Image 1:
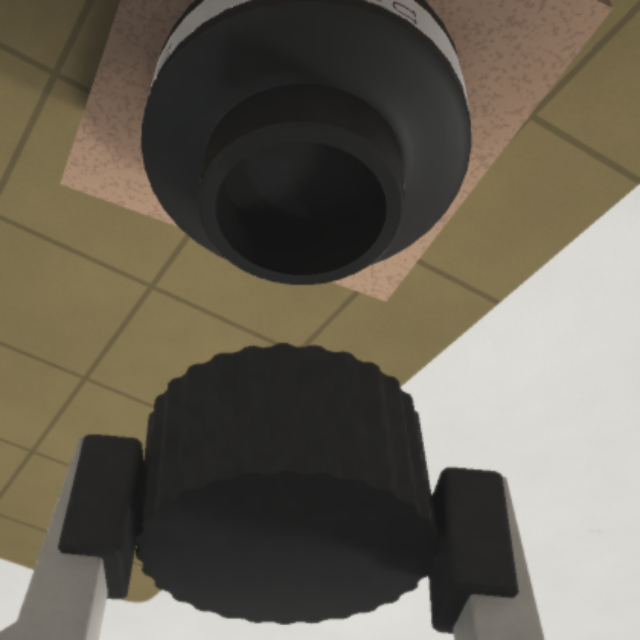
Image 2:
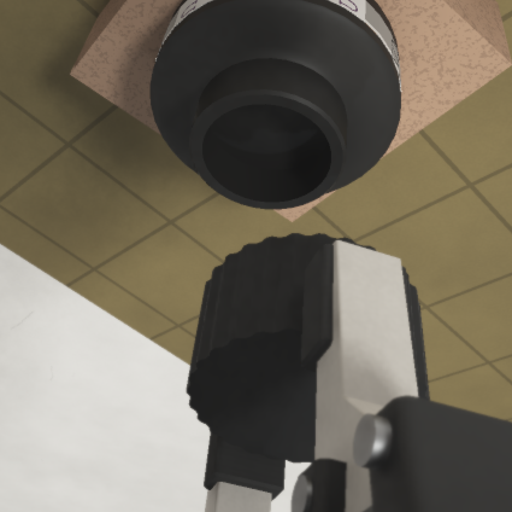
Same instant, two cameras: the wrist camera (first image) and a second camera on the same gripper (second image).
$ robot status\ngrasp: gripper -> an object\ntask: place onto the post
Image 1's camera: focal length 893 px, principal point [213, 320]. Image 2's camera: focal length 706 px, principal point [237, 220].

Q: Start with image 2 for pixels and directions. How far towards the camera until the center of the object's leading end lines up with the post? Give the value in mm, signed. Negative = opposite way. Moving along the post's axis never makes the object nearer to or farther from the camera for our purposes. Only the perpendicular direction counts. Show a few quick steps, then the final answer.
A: Image 2: leading end at [309, 309], post at [266, 156]
Image 1: leading end at [282, 434], post at [300, 212]
Let g be the gap along the axis, d the offset away from image 2's camera, and s the offset to the right in image 2
s ≈ 11.2 mm
In image 2 it looks 25.1 mm out along the axis: 0.67 g + 0.74 d - 0.04 s = 25.1
In image 1 it looks -1.0 mm across the axis (right is positive): -0.97 d + 0.24 s = -1.0
Solving: g = 33.9 mm, d = 3.8 mm
Answer: +3.8
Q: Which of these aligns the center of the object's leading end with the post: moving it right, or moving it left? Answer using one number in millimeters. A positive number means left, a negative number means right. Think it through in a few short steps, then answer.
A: Leading end at [309, 309], post at [266, 156]
Gap along the axis ≈ 34.0 mm
Pushed straight on, it lands at [319, 175]
Its miss has a component of 54.6 px right
Scale that way ≈ 4.89 px/mm
Offset = 54.6 / 4.89 = 11.2 mm
Answer: +11.2
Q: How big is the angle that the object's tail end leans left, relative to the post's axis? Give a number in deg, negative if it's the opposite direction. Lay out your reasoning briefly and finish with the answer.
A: Leading end at [309, 309]
10 mm back along its center line: [307, 357]
If it were straight, that would be at [305, 359]
The difference has a component of 1.3 px right
At about 6.14 px/mm, that's 1.3 / 6.14 = 0.2 mm
Its tail end leans asin(0.2 / 10) = 1° that way, so its leading end points left
Answer: -1
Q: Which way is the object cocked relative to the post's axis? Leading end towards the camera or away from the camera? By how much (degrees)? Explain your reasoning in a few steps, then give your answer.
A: If it were straight, the object would be seen about 54° from end-on
It's seen about 50° from end-on
Its tail end leans 54 - 50 = 4° towards the camera, so its leading end points away from the camera
Answer: away, 4°
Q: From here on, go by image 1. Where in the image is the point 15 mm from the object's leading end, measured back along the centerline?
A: [284, 529]
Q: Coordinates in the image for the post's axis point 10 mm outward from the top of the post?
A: [298, 255]
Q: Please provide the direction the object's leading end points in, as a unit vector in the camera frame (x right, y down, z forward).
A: [0.03, -0.72, 0.69]
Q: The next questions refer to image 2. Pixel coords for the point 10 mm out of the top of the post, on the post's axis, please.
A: [261, 190]
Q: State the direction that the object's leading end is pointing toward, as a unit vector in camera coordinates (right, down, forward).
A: [0.10, -0.69, 0.72]
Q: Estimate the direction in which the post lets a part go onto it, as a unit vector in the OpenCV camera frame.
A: [0.13, -0.73, 0.68]
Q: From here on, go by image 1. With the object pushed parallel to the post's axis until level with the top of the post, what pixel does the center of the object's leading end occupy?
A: [291, 268]
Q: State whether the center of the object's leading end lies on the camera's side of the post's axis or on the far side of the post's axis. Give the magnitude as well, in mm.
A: far side, 11.7 mm
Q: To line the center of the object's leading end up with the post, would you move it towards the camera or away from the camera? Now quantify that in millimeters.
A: towards, 11.7 mm
